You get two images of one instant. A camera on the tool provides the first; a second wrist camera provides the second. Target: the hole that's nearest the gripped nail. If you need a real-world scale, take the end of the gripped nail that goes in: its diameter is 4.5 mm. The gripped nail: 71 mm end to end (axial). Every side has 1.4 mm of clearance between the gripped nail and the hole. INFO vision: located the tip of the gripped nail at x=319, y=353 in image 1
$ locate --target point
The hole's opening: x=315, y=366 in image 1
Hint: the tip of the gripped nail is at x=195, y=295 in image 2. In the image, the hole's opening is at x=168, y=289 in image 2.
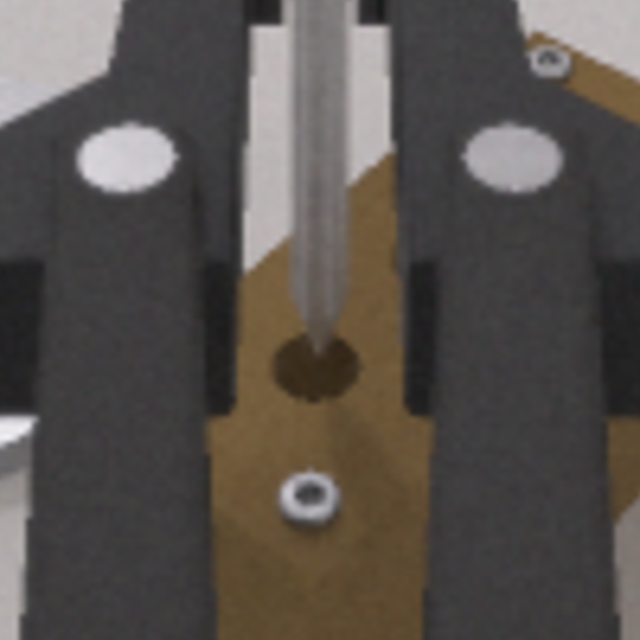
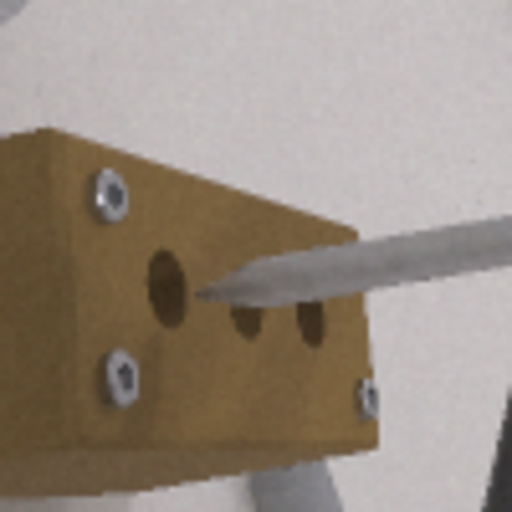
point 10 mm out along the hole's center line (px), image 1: x=312, y=275
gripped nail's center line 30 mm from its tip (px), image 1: x=319, y=56
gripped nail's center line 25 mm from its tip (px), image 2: x=462, y=248
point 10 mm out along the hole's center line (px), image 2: x=272, y=269
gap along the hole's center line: 2.9 mm
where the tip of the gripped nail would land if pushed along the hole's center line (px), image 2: x=164, y=301
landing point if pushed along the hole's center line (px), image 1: x=320, y=379
